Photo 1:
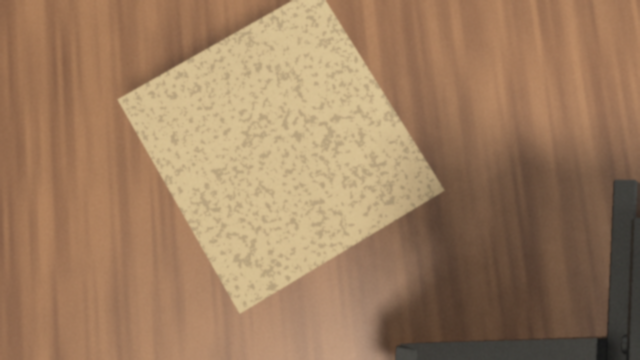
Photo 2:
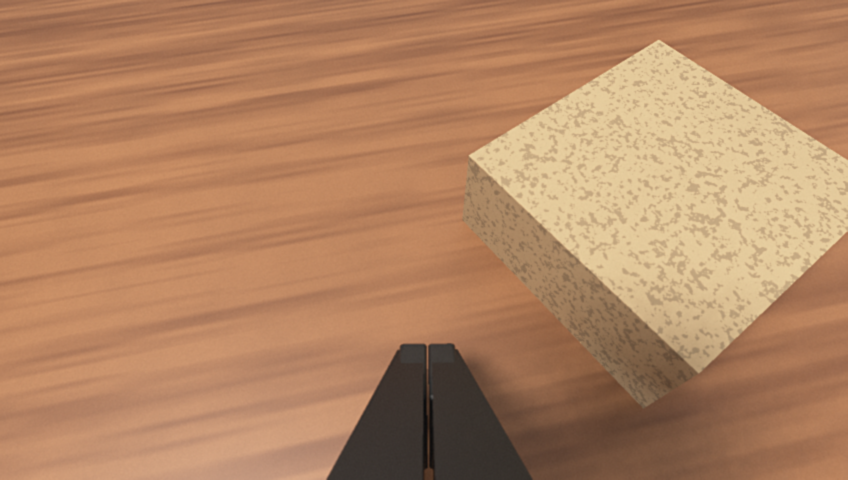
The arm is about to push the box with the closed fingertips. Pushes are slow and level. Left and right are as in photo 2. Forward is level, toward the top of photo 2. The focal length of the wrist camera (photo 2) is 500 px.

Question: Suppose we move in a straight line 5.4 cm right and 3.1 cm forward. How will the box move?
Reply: It slides, and turns counterclockwise by about 10° (seen from above).
